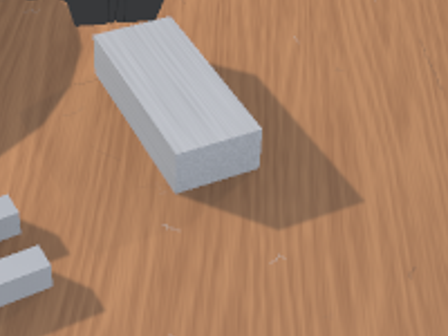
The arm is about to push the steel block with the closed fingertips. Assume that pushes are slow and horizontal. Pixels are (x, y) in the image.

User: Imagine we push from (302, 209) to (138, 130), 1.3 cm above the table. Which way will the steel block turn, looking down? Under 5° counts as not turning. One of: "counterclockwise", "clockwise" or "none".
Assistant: clockwise

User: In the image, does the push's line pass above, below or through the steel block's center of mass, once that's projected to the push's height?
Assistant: Below it

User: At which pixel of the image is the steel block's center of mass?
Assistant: (172, 98)

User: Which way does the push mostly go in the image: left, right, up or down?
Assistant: left
